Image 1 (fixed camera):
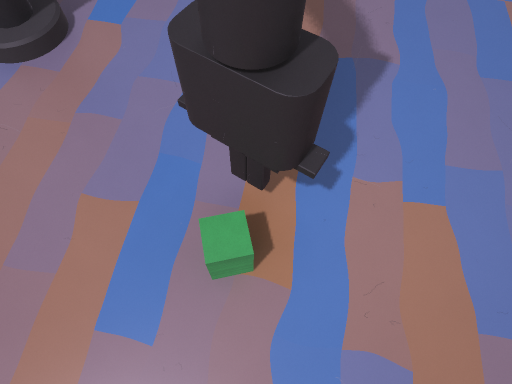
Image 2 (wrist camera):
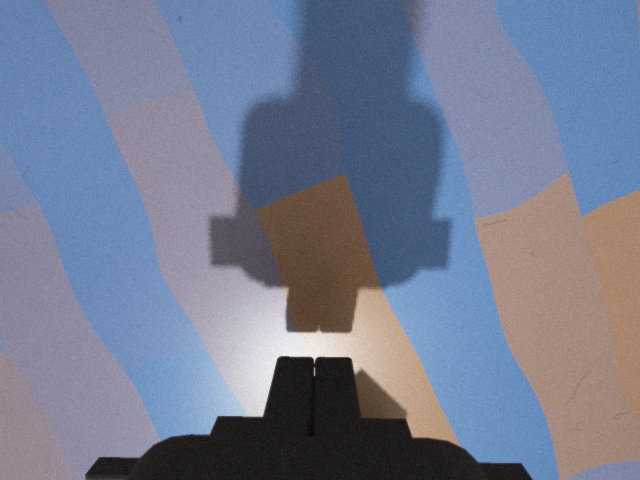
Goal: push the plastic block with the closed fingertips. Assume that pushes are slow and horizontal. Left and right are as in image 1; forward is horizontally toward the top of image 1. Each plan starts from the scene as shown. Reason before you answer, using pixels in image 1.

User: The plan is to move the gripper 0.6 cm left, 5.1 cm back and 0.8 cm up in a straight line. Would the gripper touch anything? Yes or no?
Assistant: Path of the gripper's tip: (250, 177) to (240, 239)
Height above the table: 2.0 cm to 2.8 cm
After 3.1 cm, a finger hits the plastic block at (244, 220).
Answer: Yes

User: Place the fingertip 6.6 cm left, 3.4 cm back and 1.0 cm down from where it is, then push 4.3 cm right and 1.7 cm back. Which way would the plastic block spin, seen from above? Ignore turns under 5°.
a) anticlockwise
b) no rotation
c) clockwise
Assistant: Center of mass: (227, 246)
Path: (158, 224) to (216, 246)
The line of the push goes through the center of mass.
The fingertip meets that side 34° from head-on, so it slides along it, and the force ends up left of the center of mass.
That turns it clockwise.
Answer: c
